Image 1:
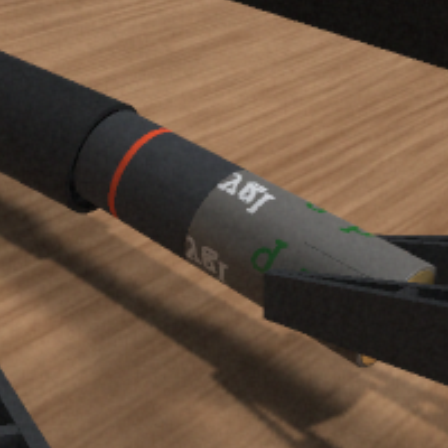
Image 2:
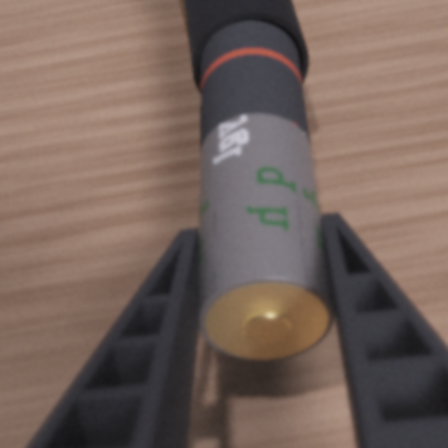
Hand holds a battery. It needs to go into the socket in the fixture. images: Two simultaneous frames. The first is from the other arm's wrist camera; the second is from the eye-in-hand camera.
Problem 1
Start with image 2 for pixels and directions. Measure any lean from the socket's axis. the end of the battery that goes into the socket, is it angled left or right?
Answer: right
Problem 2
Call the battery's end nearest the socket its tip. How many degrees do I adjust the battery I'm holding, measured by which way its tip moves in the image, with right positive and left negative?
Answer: -5°
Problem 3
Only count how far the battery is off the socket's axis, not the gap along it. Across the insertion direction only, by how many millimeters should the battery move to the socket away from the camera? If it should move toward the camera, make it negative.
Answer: +1.5 mm
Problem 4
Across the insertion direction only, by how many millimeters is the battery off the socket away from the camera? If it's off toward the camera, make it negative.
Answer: -1.5 mm
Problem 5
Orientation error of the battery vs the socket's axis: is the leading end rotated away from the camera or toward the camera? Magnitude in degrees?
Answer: 1° toward
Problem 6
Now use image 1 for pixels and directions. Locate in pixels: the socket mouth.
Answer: [104, 160]
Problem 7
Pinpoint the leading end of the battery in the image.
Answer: [108, 155]
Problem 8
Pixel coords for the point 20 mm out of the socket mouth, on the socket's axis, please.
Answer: [178, 195]
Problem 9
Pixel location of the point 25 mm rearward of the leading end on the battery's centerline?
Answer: [196, 205]
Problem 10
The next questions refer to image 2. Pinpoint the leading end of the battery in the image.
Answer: [249, 63]
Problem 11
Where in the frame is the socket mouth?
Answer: [251, 67]
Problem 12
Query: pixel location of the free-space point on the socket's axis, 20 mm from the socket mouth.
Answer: [263, 121]
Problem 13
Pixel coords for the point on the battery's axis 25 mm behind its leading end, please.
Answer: [254, 137]
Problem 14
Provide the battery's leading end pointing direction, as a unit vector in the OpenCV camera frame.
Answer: [-0.04, -0.74, 0.67]
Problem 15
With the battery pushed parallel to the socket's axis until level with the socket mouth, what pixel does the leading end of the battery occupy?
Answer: [249, 61]
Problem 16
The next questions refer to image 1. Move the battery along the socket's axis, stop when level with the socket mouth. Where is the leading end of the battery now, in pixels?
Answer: [104, 154]
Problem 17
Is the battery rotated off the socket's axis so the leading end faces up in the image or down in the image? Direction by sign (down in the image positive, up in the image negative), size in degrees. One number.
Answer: -3
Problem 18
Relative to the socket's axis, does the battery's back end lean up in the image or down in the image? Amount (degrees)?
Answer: 3° down
